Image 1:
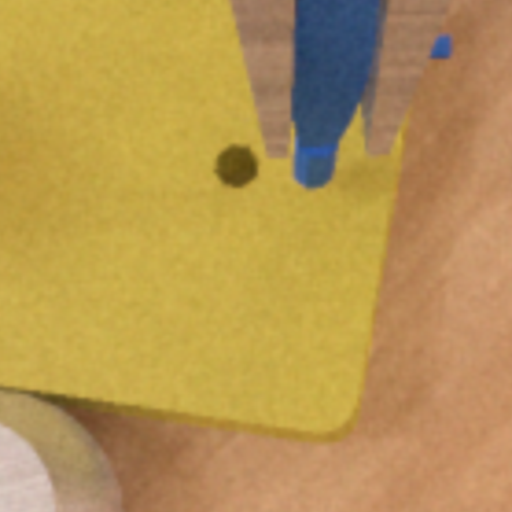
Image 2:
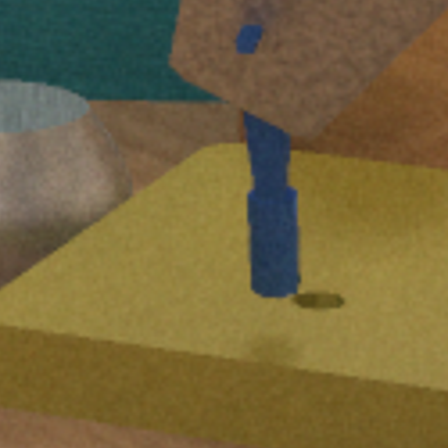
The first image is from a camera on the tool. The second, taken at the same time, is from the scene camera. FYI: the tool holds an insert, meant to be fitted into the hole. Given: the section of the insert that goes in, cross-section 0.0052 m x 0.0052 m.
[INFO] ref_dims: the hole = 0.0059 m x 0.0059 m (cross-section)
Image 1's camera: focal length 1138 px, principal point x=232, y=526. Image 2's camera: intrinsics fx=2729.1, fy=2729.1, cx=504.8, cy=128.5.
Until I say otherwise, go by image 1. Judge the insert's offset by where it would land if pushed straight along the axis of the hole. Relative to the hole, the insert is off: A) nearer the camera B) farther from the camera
A

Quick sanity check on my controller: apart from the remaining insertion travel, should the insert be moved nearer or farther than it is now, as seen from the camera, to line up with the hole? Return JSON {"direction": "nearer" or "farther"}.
{"direction": "farther"}

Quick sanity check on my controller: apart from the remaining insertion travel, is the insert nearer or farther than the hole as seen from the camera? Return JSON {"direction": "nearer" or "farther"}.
{"direction": "nearer"}

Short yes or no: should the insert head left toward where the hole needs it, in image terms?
Yes

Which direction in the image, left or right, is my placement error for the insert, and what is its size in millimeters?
Right, 9.6 mm

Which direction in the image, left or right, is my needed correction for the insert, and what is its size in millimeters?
Left, 9.6 mm

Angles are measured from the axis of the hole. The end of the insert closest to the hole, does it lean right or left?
It leans left.

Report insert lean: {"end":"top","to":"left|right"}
{"end":"top","to":"right"}

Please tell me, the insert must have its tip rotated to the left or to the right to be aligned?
To the right.

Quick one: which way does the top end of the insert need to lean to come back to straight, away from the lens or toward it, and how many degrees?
Away from the lens, 4°

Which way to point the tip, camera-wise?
Toward the camera.

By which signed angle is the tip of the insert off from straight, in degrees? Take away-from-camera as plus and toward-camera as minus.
+4°
